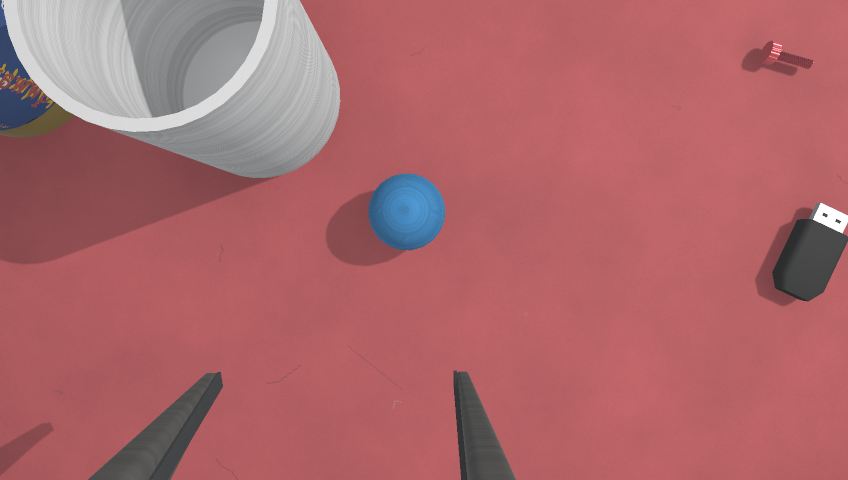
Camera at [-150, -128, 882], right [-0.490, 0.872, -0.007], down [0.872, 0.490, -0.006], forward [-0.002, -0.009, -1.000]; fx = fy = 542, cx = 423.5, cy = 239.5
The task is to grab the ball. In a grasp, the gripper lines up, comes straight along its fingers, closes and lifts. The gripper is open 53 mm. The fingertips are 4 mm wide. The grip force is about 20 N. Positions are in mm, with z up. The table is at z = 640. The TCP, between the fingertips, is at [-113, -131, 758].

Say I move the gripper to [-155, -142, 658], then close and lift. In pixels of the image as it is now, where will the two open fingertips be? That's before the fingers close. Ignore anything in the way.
[340, 214] and [468, 213]

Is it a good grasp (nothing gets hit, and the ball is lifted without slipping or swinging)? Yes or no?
Yes
